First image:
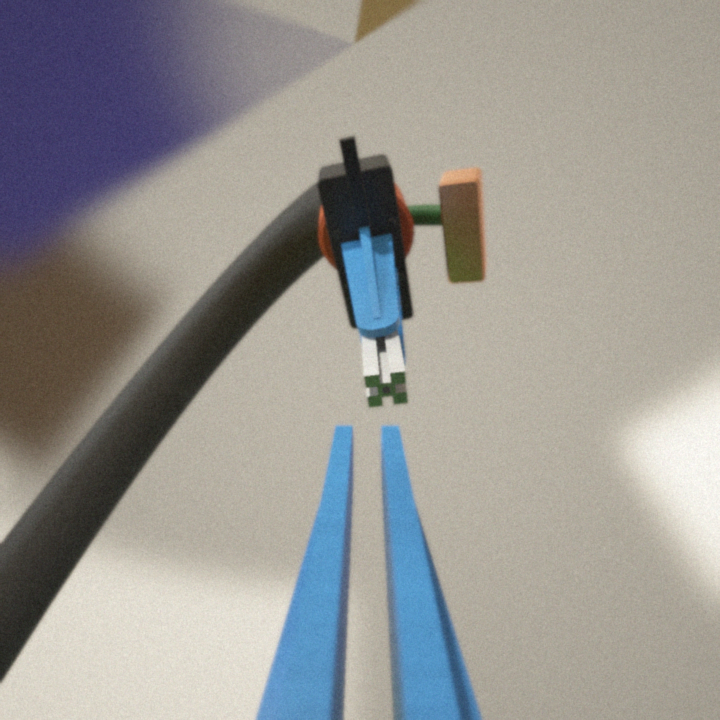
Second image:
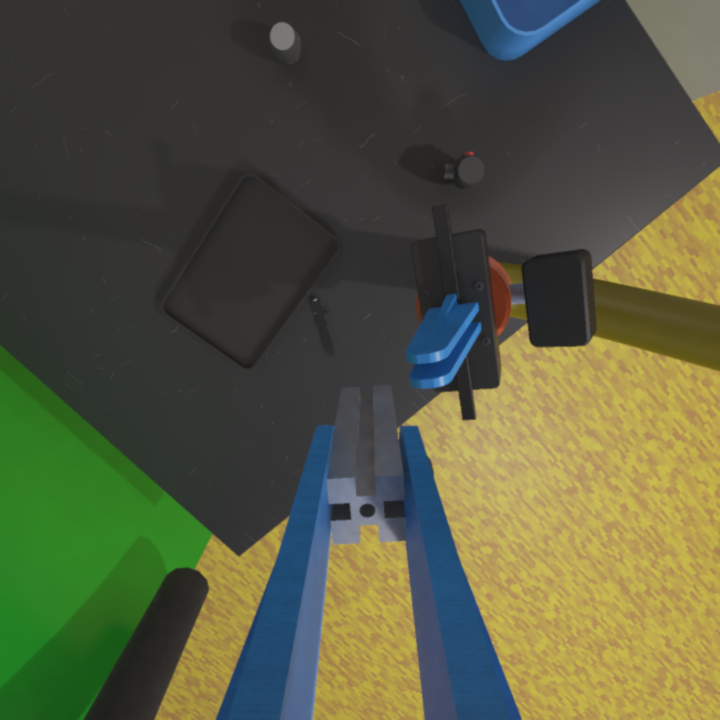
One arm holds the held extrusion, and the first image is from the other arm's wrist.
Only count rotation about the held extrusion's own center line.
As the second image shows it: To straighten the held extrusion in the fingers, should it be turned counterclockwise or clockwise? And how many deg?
Clockwise, 4°
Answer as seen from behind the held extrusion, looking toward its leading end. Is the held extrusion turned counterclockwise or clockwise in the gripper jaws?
Counterclockwise
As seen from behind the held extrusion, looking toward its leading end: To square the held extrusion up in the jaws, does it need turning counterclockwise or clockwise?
Clockwise
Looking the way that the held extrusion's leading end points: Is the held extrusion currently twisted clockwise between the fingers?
No
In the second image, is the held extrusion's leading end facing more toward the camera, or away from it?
Away
